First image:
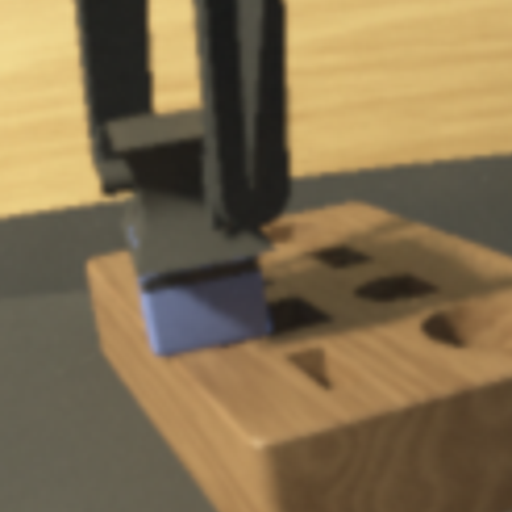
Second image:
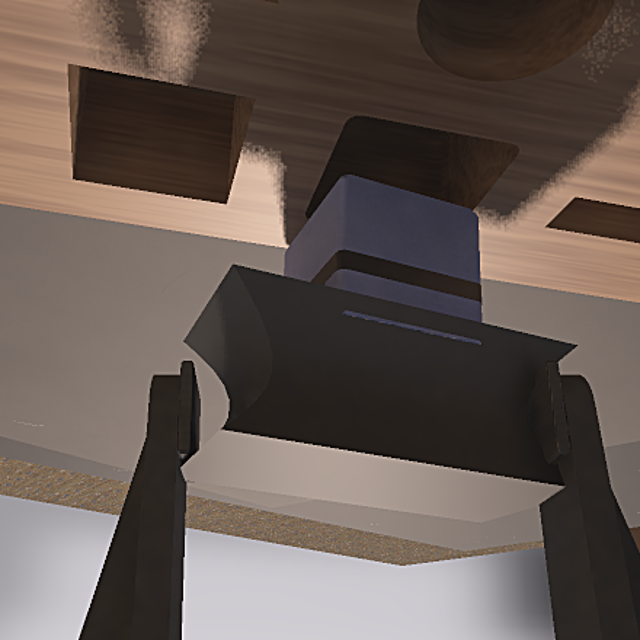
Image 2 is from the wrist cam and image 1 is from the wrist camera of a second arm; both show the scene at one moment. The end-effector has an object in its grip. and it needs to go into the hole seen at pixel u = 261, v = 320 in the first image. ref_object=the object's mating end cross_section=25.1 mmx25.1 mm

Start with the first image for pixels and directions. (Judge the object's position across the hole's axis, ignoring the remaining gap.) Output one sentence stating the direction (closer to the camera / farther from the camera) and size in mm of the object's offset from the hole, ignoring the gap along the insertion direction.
The object is 3.0 mm closer to the camera.
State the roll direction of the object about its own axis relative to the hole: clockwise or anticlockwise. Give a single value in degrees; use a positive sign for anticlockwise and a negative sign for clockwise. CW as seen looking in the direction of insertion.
-8
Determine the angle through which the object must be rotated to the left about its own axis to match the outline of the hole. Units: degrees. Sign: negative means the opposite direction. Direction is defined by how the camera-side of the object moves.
-8
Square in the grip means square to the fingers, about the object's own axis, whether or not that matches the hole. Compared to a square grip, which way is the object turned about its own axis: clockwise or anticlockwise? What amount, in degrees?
clockwise, 20 degrees
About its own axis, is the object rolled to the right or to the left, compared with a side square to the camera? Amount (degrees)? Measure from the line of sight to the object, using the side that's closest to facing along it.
right, 4 degrees
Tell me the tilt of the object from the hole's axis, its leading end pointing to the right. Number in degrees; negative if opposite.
0
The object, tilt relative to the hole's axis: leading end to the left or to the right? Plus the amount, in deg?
0 degrees
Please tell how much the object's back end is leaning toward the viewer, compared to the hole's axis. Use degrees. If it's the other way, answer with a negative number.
0
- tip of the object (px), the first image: (206, 332)
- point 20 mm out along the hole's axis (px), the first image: (248, 231)
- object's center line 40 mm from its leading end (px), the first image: (177, 148)
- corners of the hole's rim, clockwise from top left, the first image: (189, 320), (297, 294), (338, 320), (221, 349)
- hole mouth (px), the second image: (404, 185)
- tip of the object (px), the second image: (376, 230)
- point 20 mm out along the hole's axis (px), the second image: (405, 299)
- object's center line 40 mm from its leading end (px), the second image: (374, 452)
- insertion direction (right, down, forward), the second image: [0.05, -0.95, 0.31]
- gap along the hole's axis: 0.2 mm
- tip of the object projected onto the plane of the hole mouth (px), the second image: (376, 229)
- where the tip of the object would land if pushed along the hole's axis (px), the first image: (206, 333)
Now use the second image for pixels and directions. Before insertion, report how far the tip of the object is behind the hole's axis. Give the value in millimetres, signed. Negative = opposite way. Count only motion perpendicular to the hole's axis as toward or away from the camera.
11.9
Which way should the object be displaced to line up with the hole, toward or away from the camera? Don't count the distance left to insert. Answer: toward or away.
toward
